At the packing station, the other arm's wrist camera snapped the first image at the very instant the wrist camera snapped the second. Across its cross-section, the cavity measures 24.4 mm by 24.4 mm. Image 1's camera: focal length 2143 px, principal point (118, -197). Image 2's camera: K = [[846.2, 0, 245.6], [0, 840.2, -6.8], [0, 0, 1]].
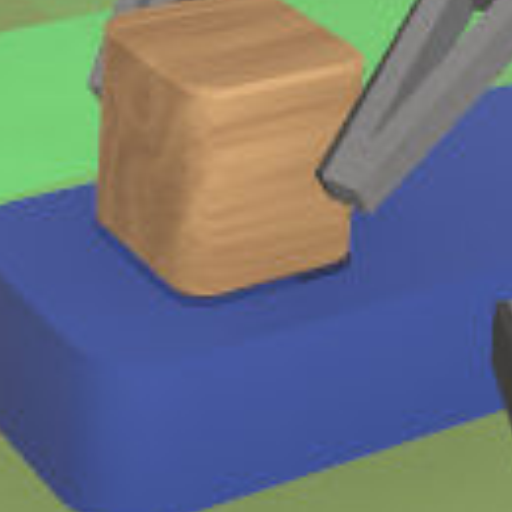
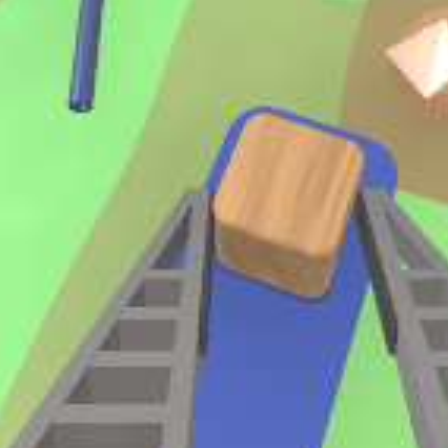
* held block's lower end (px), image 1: (220, 236)
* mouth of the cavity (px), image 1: (220, 240)
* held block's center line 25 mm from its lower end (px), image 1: (233, 39)
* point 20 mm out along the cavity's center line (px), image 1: (230, 84)
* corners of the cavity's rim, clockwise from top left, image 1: (78, 216), (249, 174), (367, 265), (187, 315)
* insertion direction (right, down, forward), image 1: [-0.04, 0.95, 0.31]
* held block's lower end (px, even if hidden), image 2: (285, 230)
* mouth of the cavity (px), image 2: (285, 231)
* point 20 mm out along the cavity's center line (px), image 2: (289, 193)
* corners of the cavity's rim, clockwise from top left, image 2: (250, 161), (359, 199), (324, 310), (208, 266)
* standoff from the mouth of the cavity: 1 mm
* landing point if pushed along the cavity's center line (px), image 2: (285, 231)
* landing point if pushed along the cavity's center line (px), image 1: (219, 240)
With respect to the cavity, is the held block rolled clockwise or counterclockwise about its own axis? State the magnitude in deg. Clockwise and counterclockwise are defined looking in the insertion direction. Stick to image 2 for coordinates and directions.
0.0°
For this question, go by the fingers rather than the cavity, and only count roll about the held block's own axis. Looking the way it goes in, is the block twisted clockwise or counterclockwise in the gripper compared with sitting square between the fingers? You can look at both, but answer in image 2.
It's twisted clockwise in the gripper.
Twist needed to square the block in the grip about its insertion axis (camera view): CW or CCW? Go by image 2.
CCW
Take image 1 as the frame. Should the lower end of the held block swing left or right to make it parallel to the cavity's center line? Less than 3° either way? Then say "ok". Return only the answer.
ok
